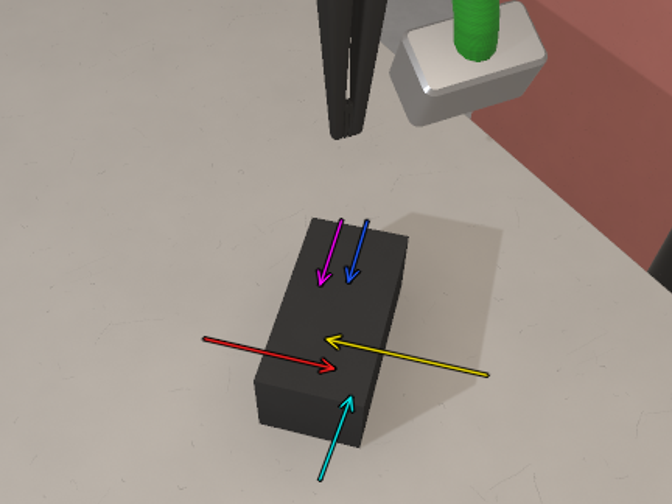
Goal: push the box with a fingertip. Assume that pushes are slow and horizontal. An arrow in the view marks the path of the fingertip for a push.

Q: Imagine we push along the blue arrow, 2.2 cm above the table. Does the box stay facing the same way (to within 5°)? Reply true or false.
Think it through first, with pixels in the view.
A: The push goes from (367, 221) to (348, 281).
In the view, it goes mostly down.
The center of mass is at (335, 328).
The push's line passes through the center of mass.
Pushing down, through the center of mass, slides it with almost no turn.
Answer: true
